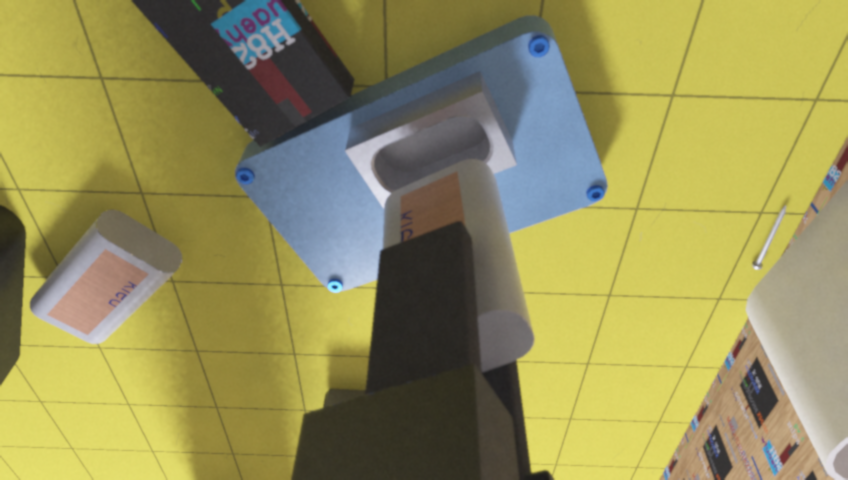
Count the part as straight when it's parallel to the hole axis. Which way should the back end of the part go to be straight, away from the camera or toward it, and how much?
Away from the camera, 3.9 degrees.
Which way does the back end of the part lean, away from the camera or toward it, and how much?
Toward the camera, 3.9 degrees.
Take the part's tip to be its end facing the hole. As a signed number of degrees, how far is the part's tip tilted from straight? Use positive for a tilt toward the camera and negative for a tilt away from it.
-3.9°
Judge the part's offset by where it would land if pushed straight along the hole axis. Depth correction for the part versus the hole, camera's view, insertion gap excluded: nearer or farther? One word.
nearer
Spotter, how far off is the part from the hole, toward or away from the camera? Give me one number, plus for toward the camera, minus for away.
-5.7 mm
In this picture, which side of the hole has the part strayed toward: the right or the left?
It has strayed toward the right.
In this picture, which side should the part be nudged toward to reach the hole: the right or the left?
It should be nudged toward the left.
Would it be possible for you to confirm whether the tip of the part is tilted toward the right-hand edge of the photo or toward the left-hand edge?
It is tilted toward the left-hand edge.
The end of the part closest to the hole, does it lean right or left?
It leans left.
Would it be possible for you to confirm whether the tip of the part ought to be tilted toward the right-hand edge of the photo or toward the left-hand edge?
It ought to be tilted toward the right-hand edge.
